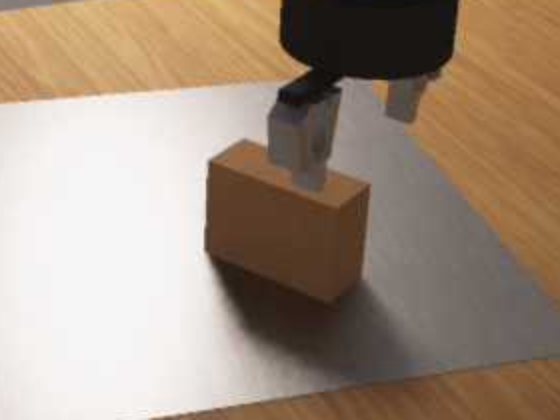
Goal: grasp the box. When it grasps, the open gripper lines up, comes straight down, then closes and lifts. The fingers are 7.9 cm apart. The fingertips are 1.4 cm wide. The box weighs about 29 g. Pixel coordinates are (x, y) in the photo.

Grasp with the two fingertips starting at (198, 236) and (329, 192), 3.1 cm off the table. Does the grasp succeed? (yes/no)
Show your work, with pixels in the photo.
Way in: clear.
The fingers overlap it by 2.1 cm from their tips.
Width at the pads: 3.5 cm
Once gripped, the pads press on it about 10° from head-on.
Weight: about 29 g
Center of mass: (285, 218), 0.1 cm horizontally from the middle of where it's gripped
The pads can hold that.
Answer: yes
